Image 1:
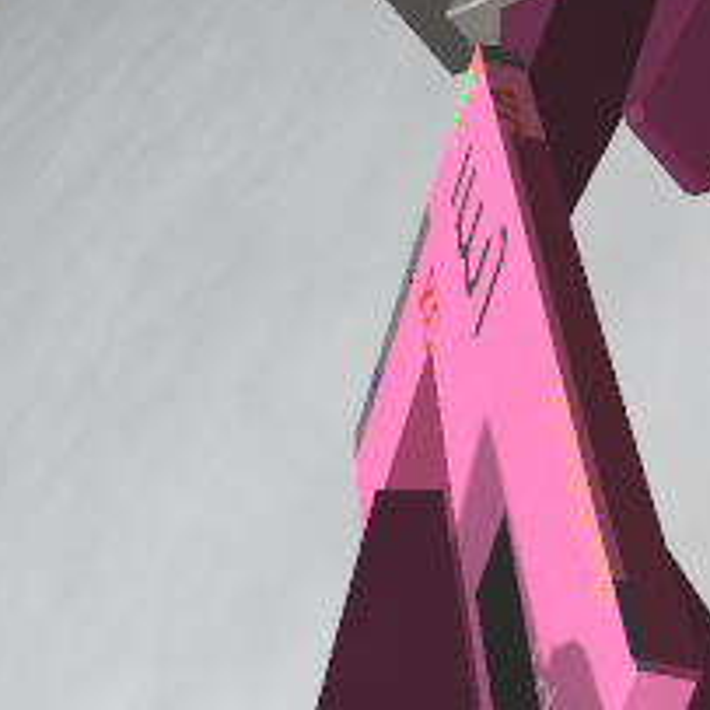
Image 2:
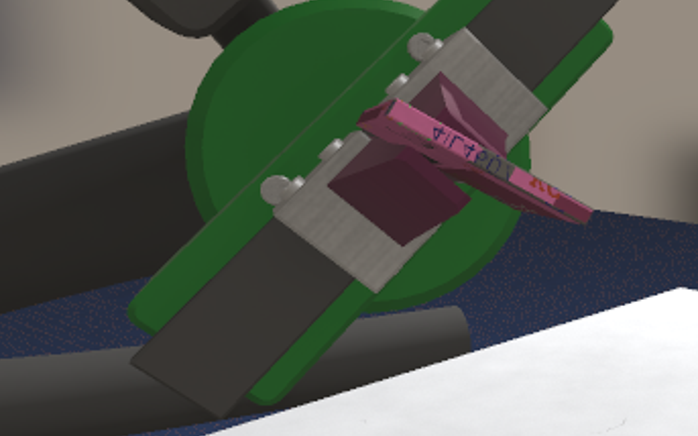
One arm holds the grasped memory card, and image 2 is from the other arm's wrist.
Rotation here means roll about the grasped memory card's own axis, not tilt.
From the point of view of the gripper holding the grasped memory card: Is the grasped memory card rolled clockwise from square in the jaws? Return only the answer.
Yes
